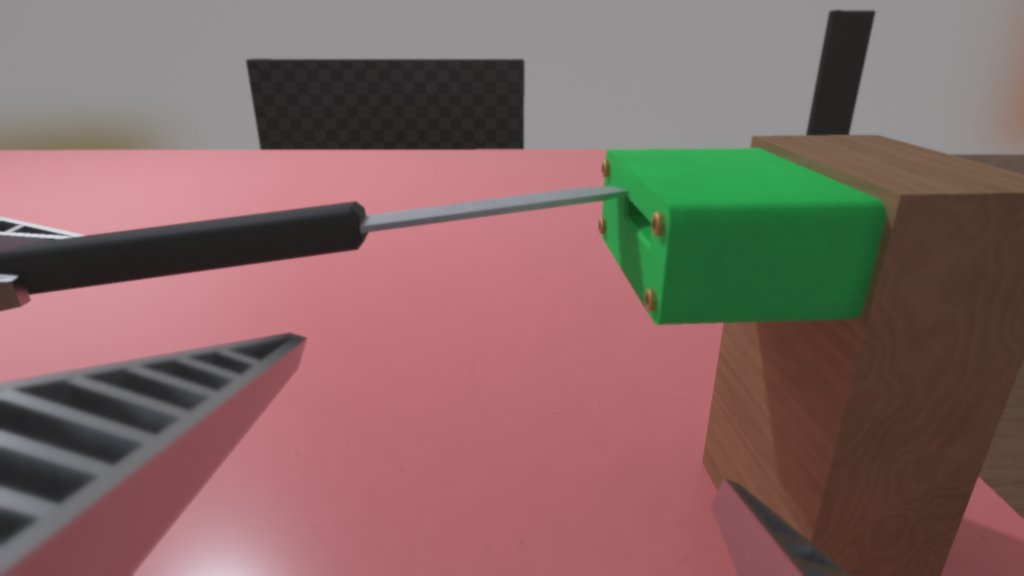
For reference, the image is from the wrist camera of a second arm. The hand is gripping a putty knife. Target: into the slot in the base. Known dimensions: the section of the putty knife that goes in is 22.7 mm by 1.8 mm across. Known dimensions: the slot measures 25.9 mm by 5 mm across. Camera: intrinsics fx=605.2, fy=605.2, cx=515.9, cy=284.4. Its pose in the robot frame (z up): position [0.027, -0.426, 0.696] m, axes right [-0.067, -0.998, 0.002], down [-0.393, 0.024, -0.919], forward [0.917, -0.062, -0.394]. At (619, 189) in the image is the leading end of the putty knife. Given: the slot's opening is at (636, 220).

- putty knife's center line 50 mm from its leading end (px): (446, 212)
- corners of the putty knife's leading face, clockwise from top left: (611, 186), (627, 190), (627, 193), (611, 189)
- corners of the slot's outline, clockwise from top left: (625, 198), (650, 226), (648, 245), (624, 215)
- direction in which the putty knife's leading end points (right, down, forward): [0.98, -0.15, 0.13]
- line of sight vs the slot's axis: 75 degrees
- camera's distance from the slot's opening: 16.4 cm
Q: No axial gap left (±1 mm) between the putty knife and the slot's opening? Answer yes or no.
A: yes
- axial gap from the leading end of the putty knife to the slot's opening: 0.8 mm
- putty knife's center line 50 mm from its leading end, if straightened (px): (445, 192)
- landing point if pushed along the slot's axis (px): (622, 189)
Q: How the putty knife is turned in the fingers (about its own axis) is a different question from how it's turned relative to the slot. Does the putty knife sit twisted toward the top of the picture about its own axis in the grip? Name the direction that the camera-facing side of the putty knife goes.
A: yes
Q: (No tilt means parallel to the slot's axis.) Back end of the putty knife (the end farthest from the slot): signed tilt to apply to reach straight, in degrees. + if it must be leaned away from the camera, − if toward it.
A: 5°
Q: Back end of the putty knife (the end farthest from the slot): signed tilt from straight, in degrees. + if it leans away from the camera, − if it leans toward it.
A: -5°
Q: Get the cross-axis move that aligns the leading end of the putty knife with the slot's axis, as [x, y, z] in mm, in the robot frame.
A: [-17.7, 0.0, -3.7]
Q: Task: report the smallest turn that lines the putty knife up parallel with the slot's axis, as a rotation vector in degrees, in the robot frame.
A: [5, 0, -6]
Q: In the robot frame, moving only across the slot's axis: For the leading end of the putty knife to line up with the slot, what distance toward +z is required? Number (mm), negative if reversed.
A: -3.7
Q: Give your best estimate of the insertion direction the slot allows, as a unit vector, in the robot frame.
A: [0.00, -1.00, 0.00]
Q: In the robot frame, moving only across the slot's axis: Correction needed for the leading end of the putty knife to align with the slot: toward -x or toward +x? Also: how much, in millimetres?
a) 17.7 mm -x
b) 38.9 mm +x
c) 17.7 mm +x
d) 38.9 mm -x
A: a
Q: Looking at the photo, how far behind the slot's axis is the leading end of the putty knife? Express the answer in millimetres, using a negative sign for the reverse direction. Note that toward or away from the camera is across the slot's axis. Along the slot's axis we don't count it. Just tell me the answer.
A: 16.0
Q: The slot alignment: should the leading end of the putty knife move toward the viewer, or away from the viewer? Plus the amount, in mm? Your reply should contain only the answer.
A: toward, 16.0 mm
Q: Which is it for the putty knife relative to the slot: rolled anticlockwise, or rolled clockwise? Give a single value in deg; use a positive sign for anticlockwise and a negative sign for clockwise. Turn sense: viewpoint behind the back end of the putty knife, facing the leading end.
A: 9
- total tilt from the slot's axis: 8 degrees
